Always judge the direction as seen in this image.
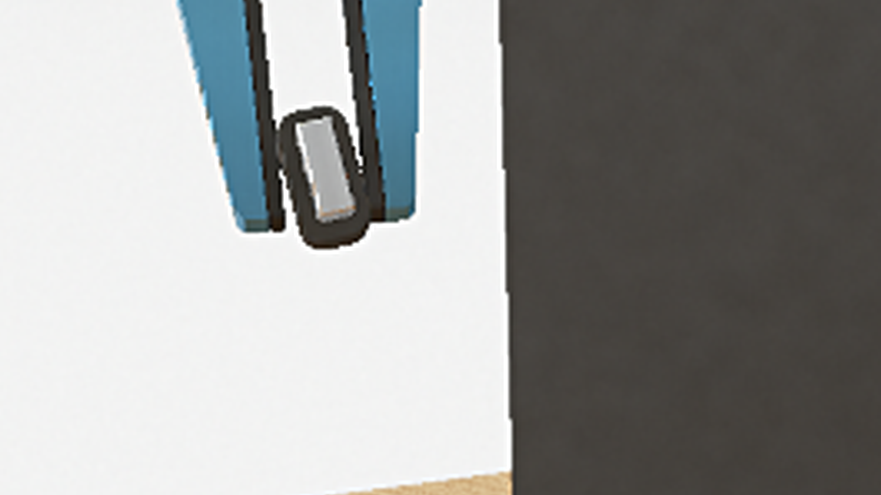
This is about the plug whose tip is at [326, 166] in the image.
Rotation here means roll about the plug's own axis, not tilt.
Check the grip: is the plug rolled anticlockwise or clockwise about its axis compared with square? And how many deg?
Anticlockwise, 9°
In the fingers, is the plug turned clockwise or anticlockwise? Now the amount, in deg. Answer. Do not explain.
Anticlockwise, 9°
